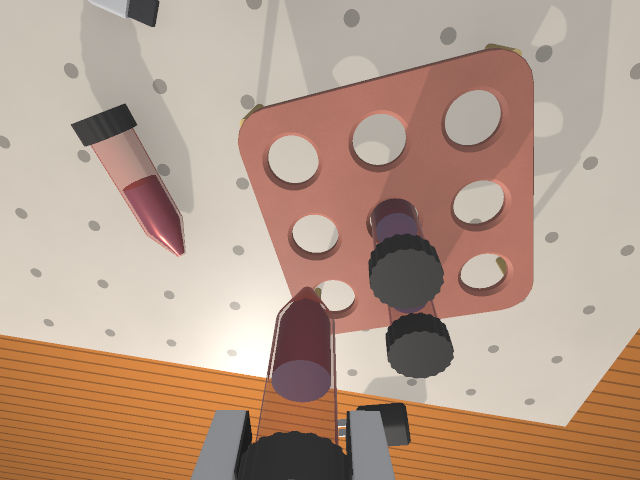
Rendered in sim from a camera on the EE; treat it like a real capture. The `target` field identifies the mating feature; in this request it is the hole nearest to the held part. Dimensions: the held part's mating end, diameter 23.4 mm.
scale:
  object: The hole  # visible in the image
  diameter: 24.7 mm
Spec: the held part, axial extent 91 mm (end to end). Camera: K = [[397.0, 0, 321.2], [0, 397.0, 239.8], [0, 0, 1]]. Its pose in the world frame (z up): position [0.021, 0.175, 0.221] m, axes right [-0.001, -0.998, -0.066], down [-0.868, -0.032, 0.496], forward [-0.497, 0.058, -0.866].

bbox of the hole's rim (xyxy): [291, 216, 338, 257]
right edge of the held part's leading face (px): (313, 292)
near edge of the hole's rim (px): (318, 216)
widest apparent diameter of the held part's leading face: 13 px
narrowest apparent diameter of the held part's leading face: 11 px
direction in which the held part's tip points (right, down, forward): [0.01, -0.48, 0.88]
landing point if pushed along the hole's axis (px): (314, 245)
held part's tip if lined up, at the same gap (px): (307, 283)

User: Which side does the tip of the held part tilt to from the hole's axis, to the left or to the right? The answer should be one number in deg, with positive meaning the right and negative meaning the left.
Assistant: -3

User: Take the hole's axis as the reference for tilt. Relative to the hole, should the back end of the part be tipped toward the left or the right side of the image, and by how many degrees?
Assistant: Toward the left side, 3 degrees

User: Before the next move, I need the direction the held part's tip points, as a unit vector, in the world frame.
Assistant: [-0.02, 0.06, -1.00]

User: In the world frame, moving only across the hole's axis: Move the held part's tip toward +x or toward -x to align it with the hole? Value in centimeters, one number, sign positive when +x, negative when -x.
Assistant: 0.49

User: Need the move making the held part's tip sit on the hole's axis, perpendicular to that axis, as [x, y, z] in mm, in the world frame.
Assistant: [4.9, -0.1, 0.0]

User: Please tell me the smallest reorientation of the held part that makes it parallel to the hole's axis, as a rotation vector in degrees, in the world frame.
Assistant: [-3, -1, 0]

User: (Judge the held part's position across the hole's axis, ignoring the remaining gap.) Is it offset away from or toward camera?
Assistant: Away

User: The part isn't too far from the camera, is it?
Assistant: Yes, it is.

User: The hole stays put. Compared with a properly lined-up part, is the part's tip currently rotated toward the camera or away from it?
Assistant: The tip is rotated 2° away from the camera.
